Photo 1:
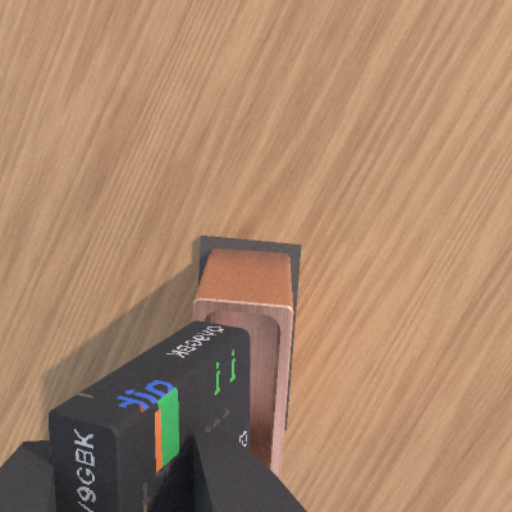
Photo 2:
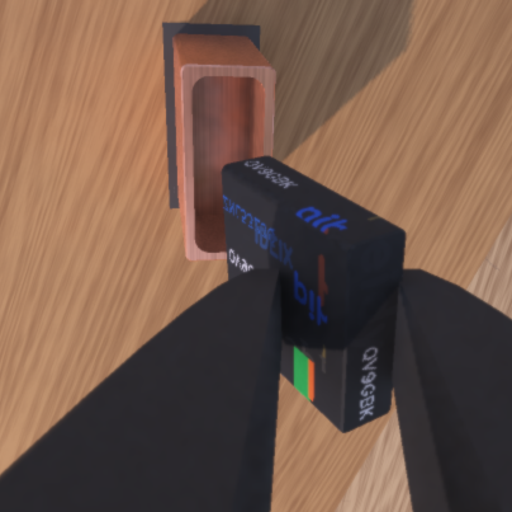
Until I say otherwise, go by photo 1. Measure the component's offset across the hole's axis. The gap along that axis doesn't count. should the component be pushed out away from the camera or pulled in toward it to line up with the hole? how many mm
pushed out away from the camera, 8.8 mm
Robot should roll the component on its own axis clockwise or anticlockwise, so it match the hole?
clockwise
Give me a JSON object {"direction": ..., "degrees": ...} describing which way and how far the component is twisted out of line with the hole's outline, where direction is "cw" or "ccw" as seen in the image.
{"direction": "ccw", "degrees": 4}
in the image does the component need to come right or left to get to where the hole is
right
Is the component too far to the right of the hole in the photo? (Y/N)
N
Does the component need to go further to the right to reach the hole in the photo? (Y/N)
Y
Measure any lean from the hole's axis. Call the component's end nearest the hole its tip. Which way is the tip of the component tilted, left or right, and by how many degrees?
Right, 22 degrees
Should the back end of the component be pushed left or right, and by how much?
Right, 22°
